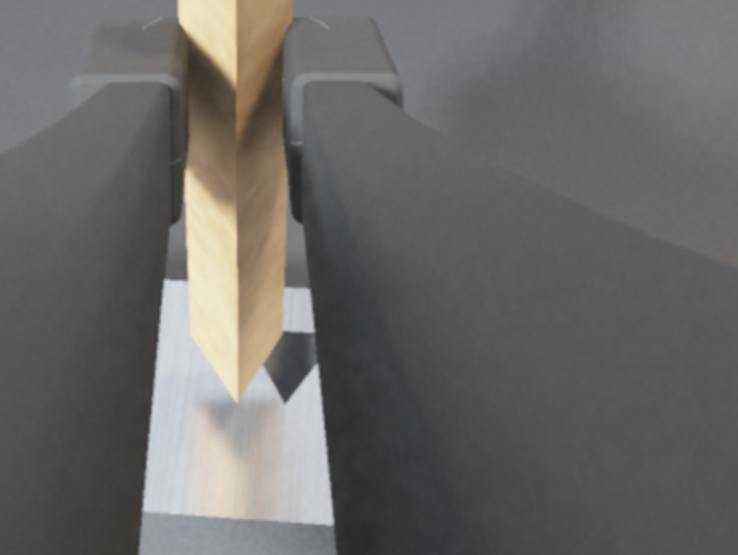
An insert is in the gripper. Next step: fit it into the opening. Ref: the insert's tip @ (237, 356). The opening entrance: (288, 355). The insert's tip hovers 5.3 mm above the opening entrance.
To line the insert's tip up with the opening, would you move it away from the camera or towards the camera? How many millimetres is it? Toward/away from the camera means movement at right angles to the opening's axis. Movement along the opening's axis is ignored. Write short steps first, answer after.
Tip at (237, 356), opening at (288, 355)
Gap along the axis ≈ 5.3 mm
Pushed straight in, it lands at (237, 388)
Its miss has a component of 33.8 px towards the camera
Scale that way ≈ 8.66 px/mm
Offset = 33.8 / 8.66 = 3.9 mm
Final answer: away, 3.9 mm
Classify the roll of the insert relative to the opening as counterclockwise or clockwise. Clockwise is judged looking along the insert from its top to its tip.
counterclockwise
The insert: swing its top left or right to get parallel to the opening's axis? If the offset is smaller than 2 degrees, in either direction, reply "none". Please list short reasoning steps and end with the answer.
Tip at (237, 356)
30 mm back along its center line: (236, 132)
If it were straight, that would be at (232, 134)
The difference has a component of 3.2 px right
At about 12.19 px/mm, that's 3.2 / 12.19 = 0.3 mm
Its top leans asin(0.3 / 30) = 1° that way, so its tip points left
Final answer: none
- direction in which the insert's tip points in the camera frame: [-0.02, 0.79, 0.61]
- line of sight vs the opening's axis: 35 degrees
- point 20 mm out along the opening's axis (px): (291, 222)
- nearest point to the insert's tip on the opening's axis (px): (289, 322)
